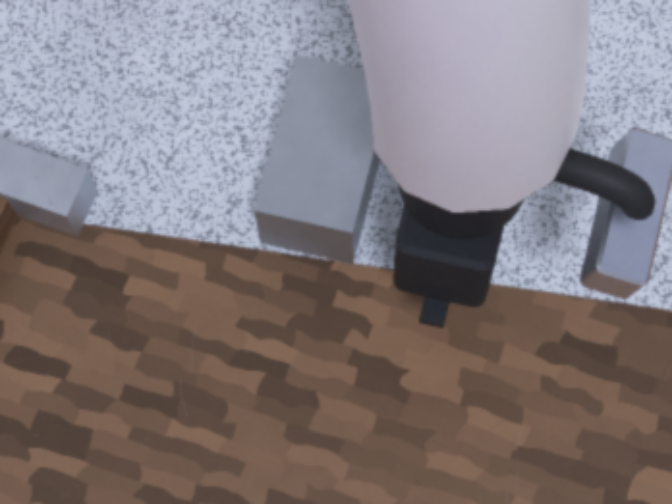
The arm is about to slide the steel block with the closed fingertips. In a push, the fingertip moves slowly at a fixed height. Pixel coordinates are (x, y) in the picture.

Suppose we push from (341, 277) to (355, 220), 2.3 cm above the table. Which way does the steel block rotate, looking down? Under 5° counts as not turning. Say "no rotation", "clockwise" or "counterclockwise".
counterclockwise
